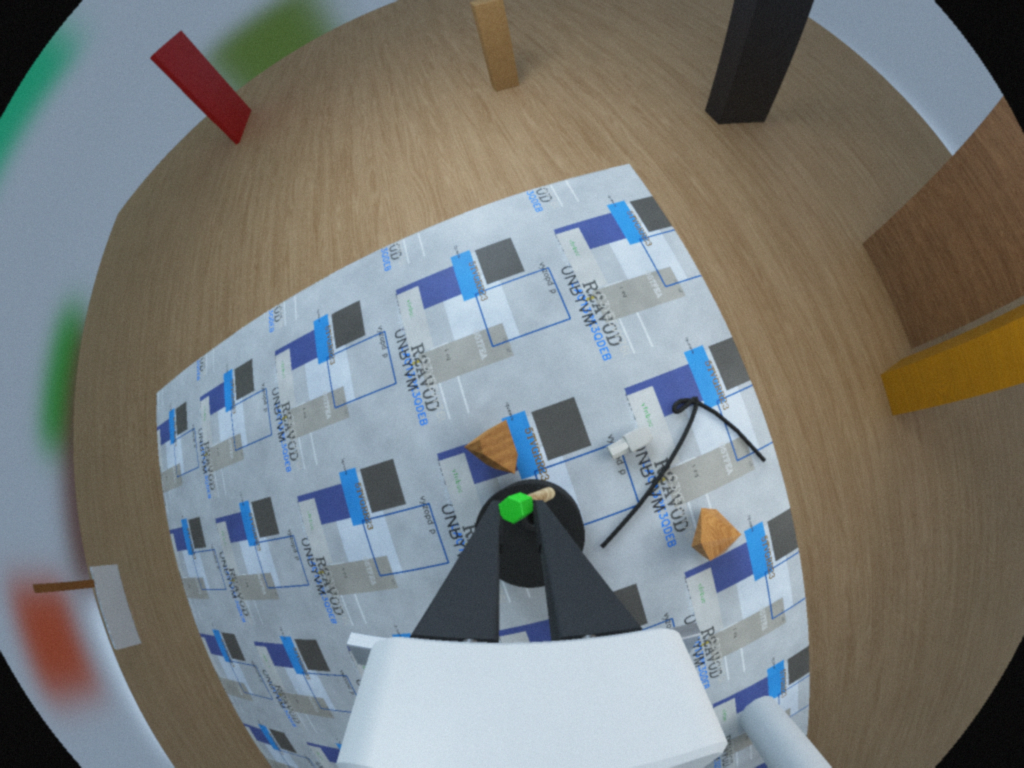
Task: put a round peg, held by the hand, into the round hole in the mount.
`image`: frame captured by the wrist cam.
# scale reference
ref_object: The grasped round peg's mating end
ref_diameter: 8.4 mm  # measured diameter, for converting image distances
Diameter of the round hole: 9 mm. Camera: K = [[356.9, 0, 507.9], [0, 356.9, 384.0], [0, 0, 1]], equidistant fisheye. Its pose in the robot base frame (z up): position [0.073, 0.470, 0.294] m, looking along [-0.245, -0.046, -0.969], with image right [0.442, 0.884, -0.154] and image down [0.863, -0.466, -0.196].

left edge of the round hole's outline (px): (526, 519)

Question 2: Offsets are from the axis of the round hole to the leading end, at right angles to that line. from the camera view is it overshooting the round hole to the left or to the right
to the right

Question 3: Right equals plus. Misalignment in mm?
11 mm

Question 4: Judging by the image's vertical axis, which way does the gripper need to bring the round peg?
Down

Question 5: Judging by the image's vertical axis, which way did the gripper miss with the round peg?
Up

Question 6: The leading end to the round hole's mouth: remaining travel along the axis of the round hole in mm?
Unclear from nearly end-on: about 0 to 20 mm. A side view would settle it.
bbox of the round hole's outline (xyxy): [526, 512, 539, 525]
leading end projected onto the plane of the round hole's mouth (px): (549, 492)

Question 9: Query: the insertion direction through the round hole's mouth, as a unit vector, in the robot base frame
[0.00, 0.00, -1.00]
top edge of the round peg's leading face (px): (548, 487)

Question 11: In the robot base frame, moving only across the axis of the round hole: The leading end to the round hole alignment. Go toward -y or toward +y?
-y
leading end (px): (548, 493)

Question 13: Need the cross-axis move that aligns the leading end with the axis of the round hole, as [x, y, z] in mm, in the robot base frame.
[12.0, -18.2, 0.0]

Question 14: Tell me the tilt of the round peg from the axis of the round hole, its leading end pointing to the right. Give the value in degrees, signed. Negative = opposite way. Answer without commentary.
12.3

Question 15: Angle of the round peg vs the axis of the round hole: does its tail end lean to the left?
yes
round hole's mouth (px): (533, 519)
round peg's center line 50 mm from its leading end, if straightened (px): (544, 503)
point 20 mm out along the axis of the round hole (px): (530, 524)

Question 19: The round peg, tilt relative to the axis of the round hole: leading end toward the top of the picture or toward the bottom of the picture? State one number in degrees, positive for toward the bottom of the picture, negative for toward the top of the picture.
-0.7

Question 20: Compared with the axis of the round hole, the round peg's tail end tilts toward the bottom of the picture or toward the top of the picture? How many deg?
down, 0.7 degrees
